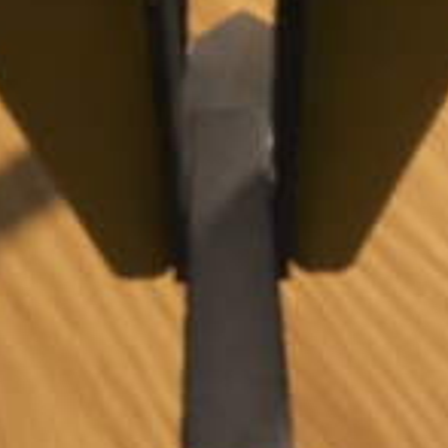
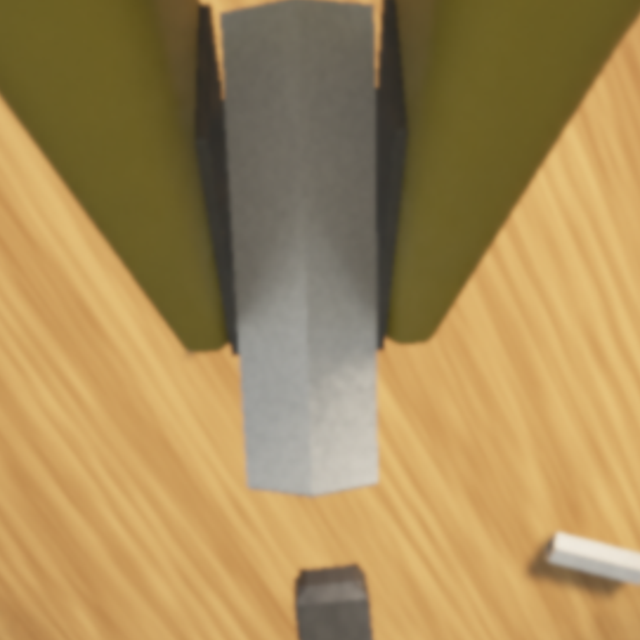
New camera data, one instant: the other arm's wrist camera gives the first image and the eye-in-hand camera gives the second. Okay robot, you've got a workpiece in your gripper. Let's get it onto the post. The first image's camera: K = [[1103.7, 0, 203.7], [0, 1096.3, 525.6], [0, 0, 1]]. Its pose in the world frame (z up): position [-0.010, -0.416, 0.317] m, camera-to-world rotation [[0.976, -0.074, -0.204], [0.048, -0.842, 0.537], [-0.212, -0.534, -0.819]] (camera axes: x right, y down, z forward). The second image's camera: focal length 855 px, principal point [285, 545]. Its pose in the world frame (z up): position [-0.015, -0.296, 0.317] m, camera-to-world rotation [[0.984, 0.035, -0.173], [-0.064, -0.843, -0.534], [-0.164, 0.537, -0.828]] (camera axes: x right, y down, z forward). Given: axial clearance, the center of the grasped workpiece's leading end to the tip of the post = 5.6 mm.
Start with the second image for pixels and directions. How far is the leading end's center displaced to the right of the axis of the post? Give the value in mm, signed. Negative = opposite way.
-0.6
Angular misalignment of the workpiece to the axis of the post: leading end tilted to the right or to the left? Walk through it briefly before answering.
Leading end at [311, 477]
30 mm back along its center line: [300, 135]
If it were straight, that would be at [274, 138]
The difference has a component of 26.7 px to the right
At about 11.79 px/mm, that's 26.7 / 11.79 = 2.3 mm
Its back end leans asin(2.3 / 30) = 4° that way, so its leading end points to the left
=> left
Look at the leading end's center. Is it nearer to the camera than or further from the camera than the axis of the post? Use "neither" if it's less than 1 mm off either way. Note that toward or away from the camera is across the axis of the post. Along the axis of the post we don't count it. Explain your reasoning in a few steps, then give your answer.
The second image: leading end at [311, 477], post at [329, 575]
The first image: leading end at [222, 229], post at [228, 138]
Let g be the gap along the axis, d the offset away from the second image's camera, and s the offset to the right in the second image
s ≈ -0.6 mm
In the second image it looks 9.5 mm out along the axis: 0.93 g + 0.37 d = 9.5
In the first image it looks -8.2 mm out along the axis: 0.42 g - 0.91 d - 0.01 s = -8.2
Solving: g = 5.6 mm, d = 11.6 mm
=> further
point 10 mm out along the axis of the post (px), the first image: [227, 90]
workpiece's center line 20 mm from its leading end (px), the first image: [234, 136]
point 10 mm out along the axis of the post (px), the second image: [317, 462]
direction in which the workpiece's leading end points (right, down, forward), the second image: [0.04, 0.94, 0.33]
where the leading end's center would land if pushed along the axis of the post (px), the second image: [317, 532]
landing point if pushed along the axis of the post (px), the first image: [223, 259]
